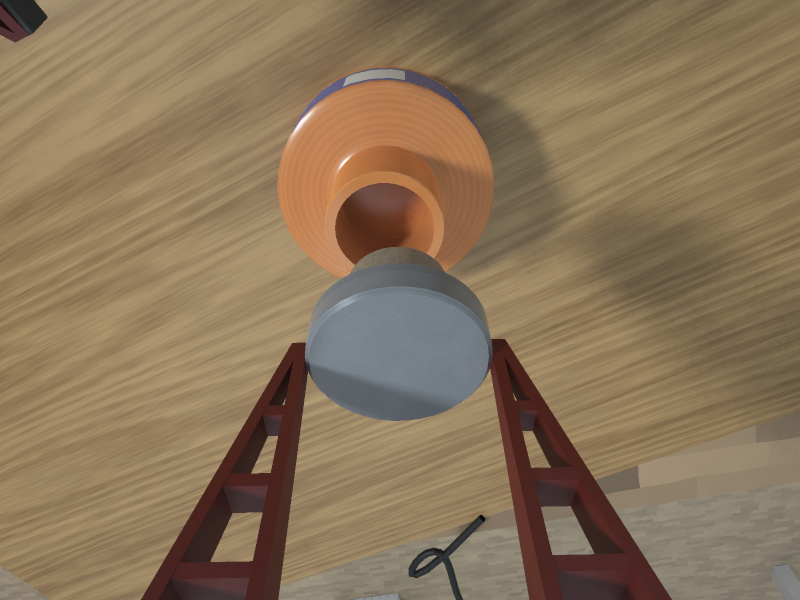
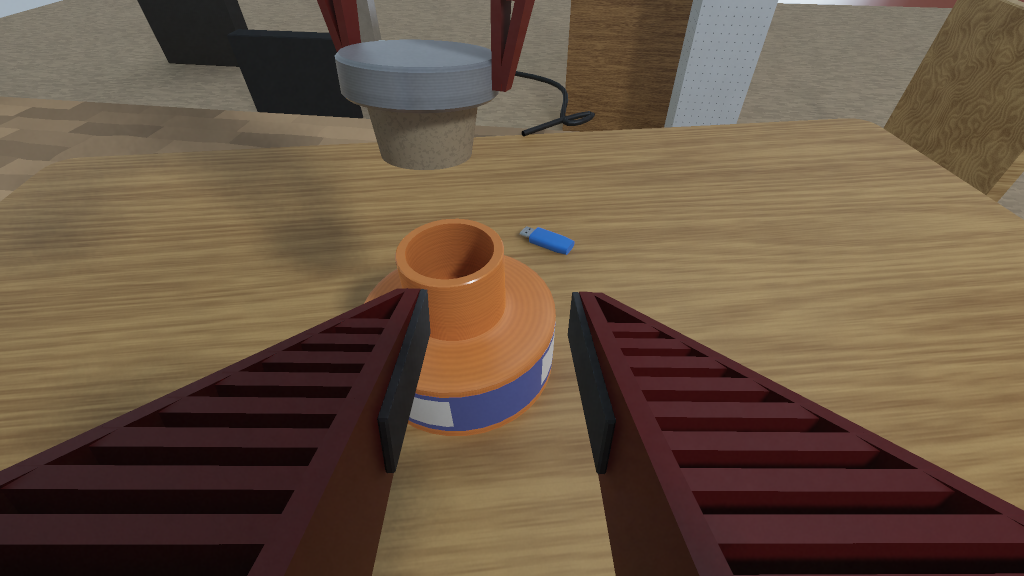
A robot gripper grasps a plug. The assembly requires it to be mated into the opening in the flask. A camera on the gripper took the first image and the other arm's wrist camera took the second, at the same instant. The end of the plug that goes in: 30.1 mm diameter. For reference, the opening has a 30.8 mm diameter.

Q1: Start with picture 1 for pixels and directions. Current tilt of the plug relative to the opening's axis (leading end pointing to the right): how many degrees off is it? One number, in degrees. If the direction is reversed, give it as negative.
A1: -0.6
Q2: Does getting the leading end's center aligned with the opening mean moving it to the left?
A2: yes
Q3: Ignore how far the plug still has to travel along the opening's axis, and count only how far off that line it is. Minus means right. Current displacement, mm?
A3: -3.9 mm
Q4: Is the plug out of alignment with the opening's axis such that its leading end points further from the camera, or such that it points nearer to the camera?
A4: nearer
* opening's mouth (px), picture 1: [384, 230]
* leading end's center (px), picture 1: [397, 289]
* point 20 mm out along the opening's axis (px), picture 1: [383, 260]
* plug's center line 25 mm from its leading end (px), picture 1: [398, 357]
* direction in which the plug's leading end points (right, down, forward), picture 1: [-0.01, -0.63, 0.77]
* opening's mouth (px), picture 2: [449, 249]
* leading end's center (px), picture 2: [427, 153]
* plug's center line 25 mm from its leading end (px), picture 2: [419, 59]
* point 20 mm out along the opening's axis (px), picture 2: [442, 199]
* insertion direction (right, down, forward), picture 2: [0.00, 0.71, 0.70]
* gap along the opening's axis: 34.5 mm
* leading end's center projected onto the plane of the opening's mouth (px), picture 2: [441, 245]
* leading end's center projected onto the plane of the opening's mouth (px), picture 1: [397, 233]
